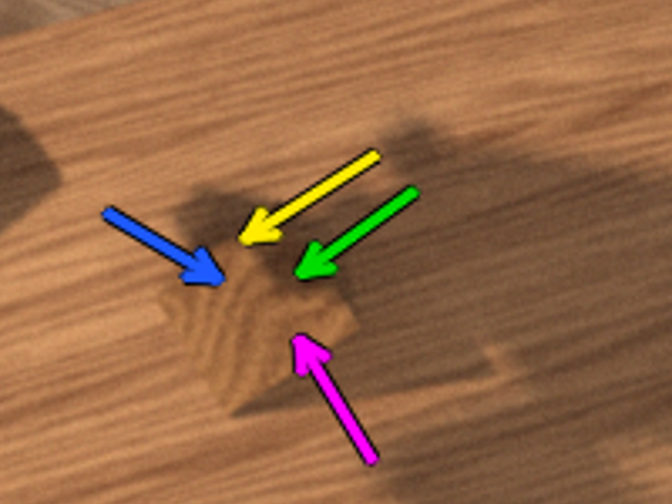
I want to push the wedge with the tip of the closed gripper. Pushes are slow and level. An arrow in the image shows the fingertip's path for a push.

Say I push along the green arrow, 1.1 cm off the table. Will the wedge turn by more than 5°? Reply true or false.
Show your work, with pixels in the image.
The push goes from (412, 192) to (301, 273).
In the image, it goes mostly left.
The center of mass is at (273, 298).
The push's line passes through the center of mass.
Pushing left, through the center of mass, slides it with almost no turn.
Answer: false
